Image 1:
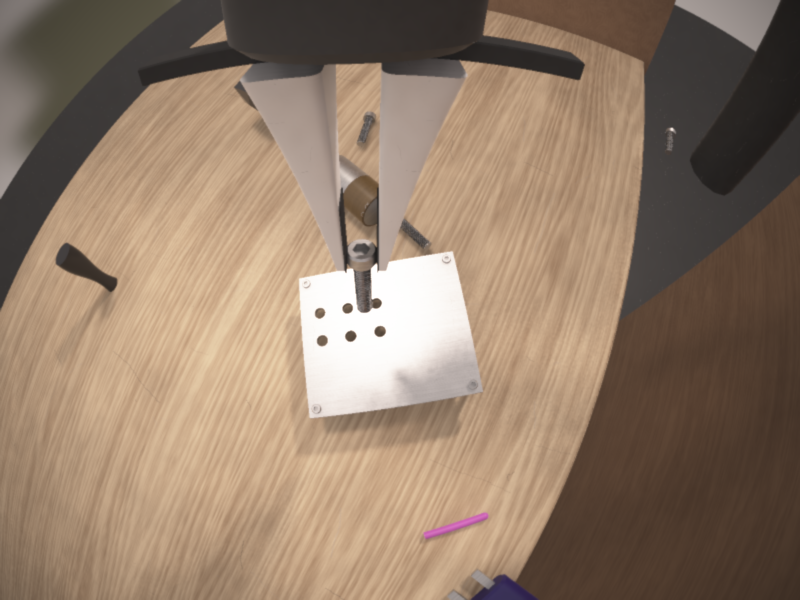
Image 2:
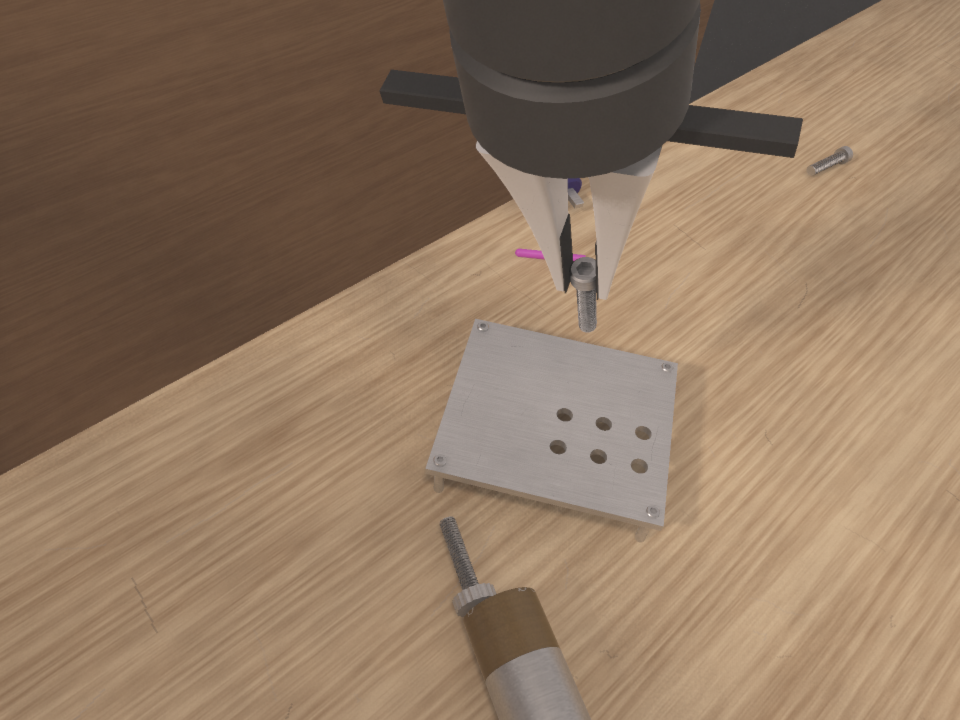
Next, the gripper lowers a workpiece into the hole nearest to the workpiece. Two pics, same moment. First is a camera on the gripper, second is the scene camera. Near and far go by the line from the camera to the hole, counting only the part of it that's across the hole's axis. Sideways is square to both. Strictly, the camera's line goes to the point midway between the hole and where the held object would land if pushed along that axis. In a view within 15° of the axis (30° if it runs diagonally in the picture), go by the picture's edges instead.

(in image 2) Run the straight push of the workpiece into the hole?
Not yet. Tilt the workpiece's top 8.9° right and 13.5° away from the camera, pivoting on its bottom. Move the workpiece 5 mm towards the camera. Then guide it straight in.
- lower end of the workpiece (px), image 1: (364, 307)
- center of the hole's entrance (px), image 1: (380, 331)
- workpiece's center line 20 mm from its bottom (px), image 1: (363, 282)
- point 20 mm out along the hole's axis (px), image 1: (375, 322)
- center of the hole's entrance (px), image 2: (564, 414)
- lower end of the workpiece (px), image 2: (587, 325)
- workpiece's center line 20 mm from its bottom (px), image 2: (586, 300)
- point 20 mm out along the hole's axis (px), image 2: (571, 390)
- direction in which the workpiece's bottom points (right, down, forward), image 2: [0.15, 0.48, 0.86]
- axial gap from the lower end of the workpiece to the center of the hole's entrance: 61 mm
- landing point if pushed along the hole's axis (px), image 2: (566, 407)
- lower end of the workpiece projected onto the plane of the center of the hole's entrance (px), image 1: (381, 338)
